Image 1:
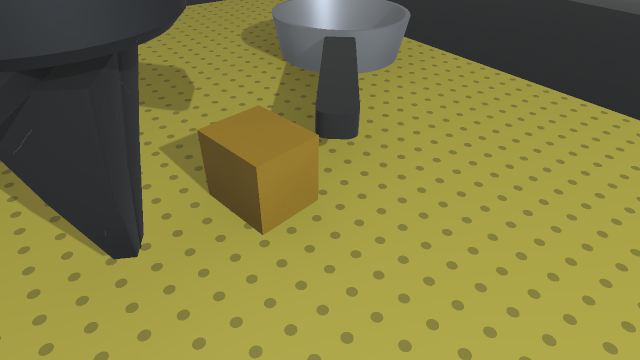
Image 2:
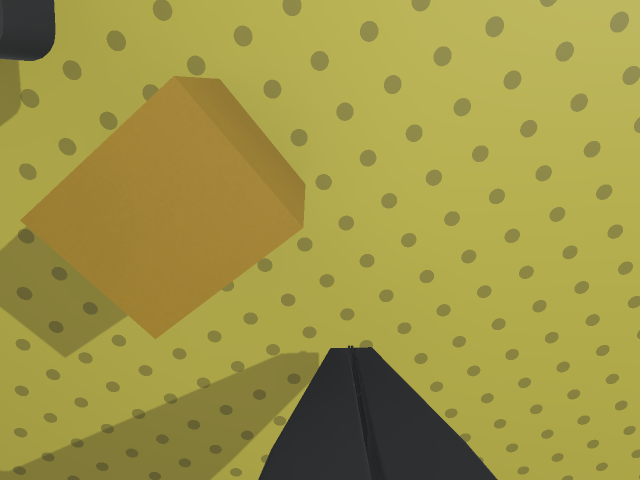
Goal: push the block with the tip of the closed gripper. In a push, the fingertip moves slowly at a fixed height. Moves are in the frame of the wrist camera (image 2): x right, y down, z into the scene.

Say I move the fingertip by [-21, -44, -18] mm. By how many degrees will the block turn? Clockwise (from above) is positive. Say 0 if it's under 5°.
-23

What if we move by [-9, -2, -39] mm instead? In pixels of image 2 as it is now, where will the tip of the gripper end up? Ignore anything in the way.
[315, 406]
